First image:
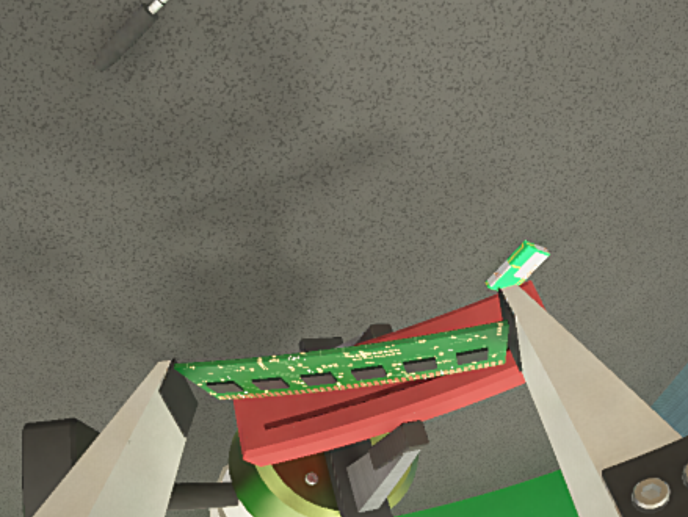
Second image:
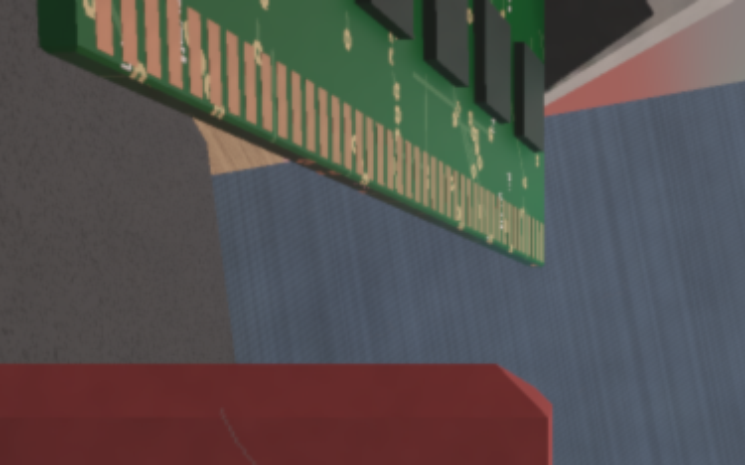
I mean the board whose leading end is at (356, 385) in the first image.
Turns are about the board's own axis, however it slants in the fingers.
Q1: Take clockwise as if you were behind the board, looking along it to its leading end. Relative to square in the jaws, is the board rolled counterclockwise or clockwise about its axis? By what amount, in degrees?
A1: clockwise, 5°
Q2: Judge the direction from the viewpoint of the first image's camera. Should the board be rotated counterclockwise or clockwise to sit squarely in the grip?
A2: counterclockwise
